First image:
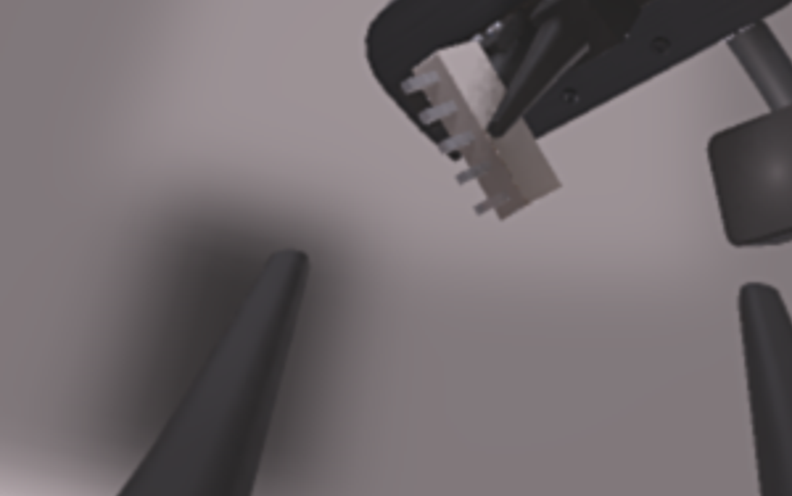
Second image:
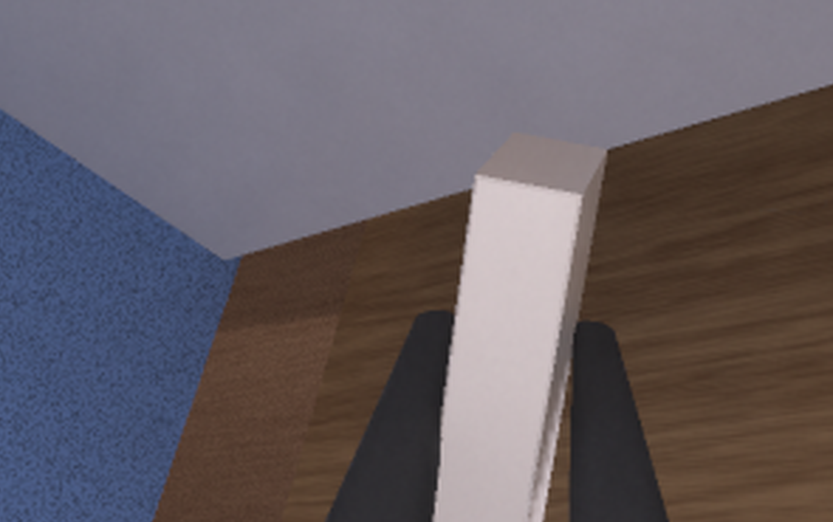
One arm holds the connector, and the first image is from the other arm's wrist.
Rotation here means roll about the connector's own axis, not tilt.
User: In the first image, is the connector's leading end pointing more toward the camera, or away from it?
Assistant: Toward
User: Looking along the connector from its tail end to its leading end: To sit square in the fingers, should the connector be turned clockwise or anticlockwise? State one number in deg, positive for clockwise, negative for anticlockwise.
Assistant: -5
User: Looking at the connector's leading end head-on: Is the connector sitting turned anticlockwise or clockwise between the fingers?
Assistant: Anticlockwise
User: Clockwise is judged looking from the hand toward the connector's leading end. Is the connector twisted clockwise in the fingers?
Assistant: Yes
